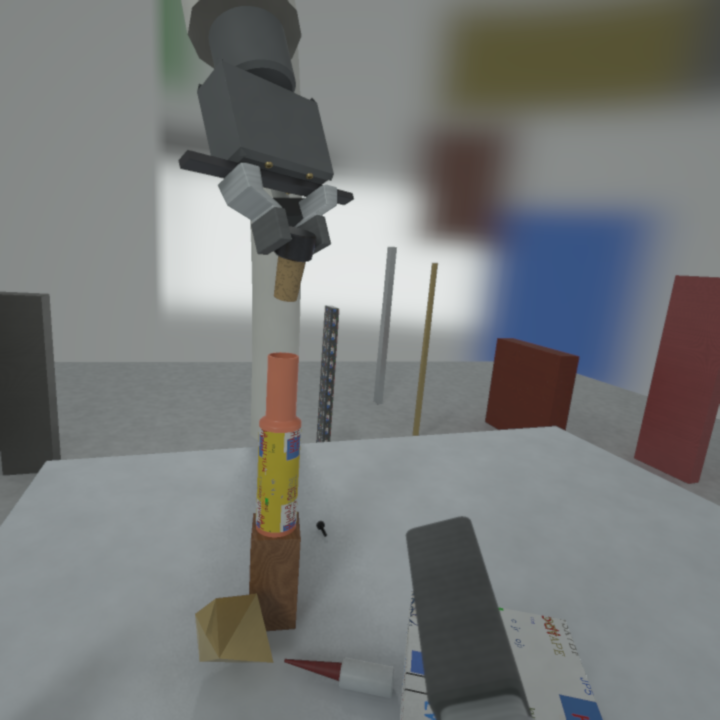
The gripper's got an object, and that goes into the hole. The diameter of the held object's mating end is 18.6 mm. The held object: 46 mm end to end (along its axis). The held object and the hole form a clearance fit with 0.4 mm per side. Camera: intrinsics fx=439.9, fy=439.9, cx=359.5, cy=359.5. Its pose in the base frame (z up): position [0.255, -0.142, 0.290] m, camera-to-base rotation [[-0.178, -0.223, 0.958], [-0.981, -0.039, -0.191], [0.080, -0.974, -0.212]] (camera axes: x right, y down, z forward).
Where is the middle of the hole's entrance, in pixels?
(283, 355)
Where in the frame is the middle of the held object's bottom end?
(285, 297)
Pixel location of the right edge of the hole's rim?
(297, 355)
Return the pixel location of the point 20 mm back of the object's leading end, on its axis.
(290, 269)
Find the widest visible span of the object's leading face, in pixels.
24
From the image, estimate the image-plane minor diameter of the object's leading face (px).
8
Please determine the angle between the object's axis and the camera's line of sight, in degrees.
71
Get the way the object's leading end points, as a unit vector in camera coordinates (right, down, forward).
[-0.24, 0.88, 0.42]
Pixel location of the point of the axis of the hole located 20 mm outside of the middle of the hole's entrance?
(284, 327)
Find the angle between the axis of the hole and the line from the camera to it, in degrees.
78
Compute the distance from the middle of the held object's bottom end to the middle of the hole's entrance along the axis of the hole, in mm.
41.4
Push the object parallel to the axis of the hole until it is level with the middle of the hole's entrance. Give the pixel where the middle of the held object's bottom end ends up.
(282, 355)
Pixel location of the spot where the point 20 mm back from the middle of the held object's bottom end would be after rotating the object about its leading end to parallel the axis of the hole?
(286, 268)
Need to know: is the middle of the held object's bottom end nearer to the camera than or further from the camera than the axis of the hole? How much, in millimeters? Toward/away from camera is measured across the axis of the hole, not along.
Hard to tell from this view: somewhere between 13.0 mm nearer and 1.0 mm further. I'd look again from closer, or from another side.
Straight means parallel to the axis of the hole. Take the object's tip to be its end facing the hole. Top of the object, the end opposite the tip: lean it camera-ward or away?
Away
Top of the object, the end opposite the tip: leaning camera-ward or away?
Camera-ward
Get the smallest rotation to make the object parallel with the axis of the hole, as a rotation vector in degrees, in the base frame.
[-7, 14, 0]
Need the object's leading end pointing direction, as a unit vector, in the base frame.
[0.24, 0.12, -0.96]
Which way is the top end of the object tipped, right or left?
It's tipped right.
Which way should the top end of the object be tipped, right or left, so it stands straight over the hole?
It should be tipped left.
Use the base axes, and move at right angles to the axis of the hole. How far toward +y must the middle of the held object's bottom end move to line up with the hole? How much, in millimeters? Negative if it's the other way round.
-0.5
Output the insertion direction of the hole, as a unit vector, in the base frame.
[0.00, 0.00, -1.00]
